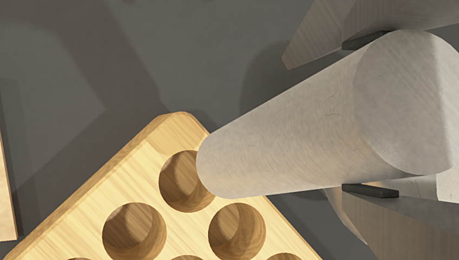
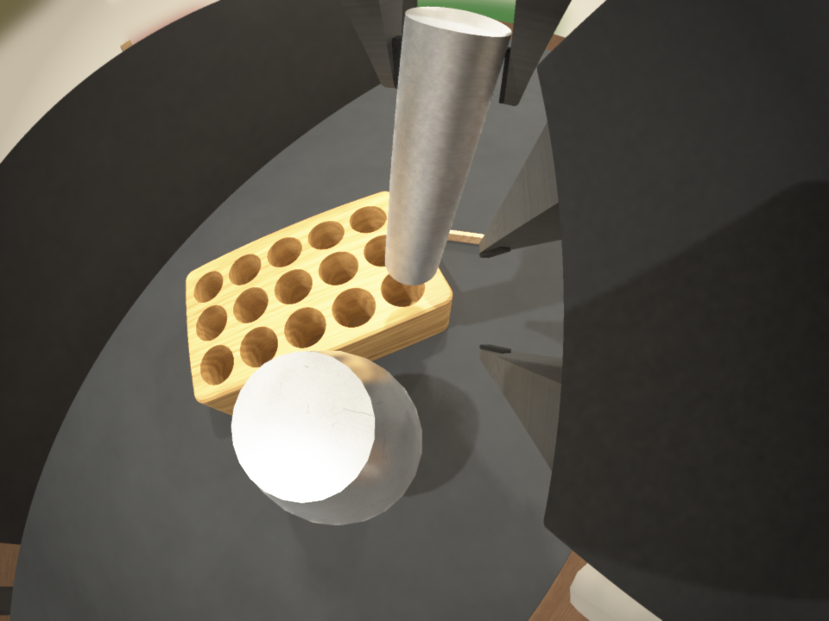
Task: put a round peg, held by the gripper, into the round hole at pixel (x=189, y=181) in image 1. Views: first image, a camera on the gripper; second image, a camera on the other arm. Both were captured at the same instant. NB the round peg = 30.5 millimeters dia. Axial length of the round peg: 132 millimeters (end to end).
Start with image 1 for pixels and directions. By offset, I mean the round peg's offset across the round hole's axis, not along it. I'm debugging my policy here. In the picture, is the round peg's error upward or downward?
Upward
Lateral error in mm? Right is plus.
7.7 mm
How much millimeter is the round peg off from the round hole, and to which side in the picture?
7.7 mm to the right
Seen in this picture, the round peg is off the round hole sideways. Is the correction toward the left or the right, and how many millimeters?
Toward the left, 7.7 mm
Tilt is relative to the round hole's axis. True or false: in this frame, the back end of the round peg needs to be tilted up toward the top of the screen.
False
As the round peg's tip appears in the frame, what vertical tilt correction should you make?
Tip tilted up
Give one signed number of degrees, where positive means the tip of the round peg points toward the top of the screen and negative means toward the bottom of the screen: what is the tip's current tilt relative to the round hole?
-9
